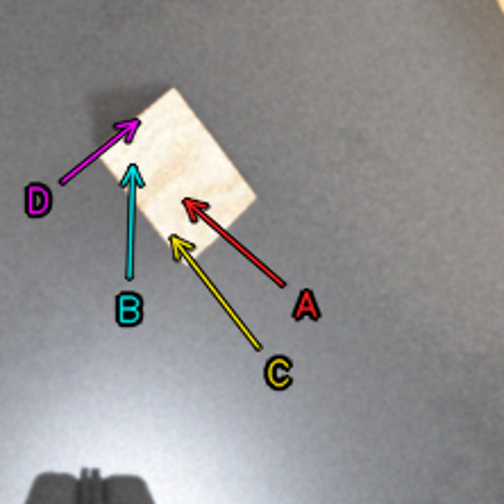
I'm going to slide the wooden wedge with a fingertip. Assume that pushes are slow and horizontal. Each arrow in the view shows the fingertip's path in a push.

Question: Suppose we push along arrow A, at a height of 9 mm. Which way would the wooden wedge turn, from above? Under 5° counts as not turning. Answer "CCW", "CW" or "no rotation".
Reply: no rotation
